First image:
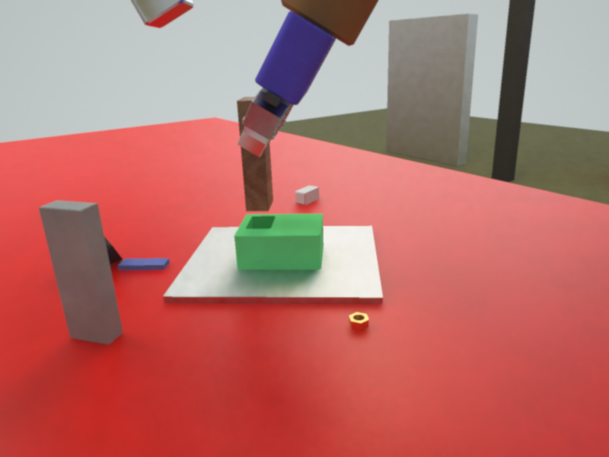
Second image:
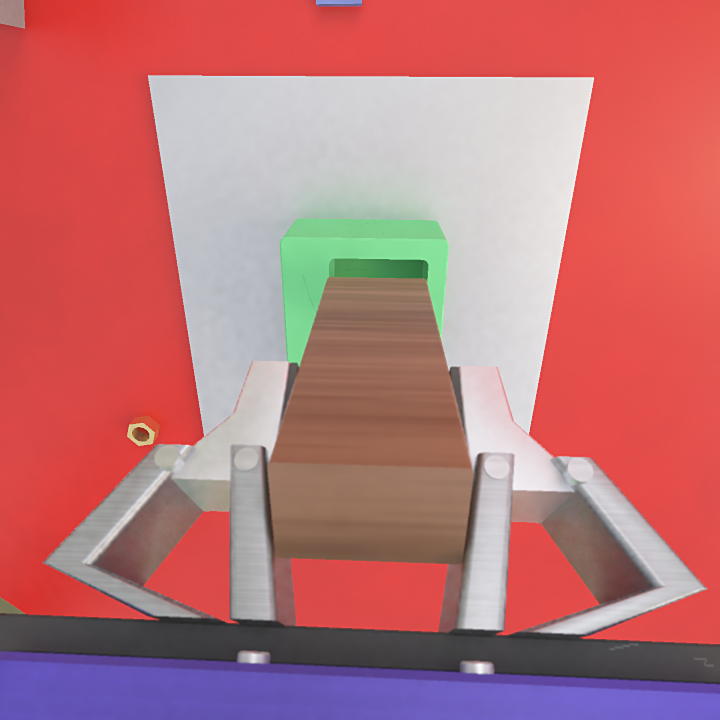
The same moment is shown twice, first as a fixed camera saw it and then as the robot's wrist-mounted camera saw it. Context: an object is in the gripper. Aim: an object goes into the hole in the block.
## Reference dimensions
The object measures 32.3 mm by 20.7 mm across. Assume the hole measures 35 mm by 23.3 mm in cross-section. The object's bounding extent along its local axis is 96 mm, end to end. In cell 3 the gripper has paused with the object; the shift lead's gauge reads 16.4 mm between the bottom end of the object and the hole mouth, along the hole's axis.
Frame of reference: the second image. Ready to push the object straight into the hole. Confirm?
Yes. It's lined up and straight, so guide it straight in.
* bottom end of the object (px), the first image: (260, 205)
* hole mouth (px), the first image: (261, 222)
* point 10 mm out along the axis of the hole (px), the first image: (260, 212)
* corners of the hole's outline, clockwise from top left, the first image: (252, 216), (275, 215), (270, 228), (245, 228)
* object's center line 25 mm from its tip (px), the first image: (258, 179)
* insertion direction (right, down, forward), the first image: [0.04, 0.94, 0.35]
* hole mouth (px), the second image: (378, 290)
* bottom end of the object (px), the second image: (376, 308)
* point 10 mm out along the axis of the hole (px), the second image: (377, 300)
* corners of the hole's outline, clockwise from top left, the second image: (328, 258), (428, 259), (424, 322), (330, 320)
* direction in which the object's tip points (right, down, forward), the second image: [0.04, -0.45, 0.89]
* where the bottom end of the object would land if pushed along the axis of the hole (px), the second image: (376, 291)
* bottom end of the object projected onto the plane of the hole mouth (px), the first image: (261, 222)
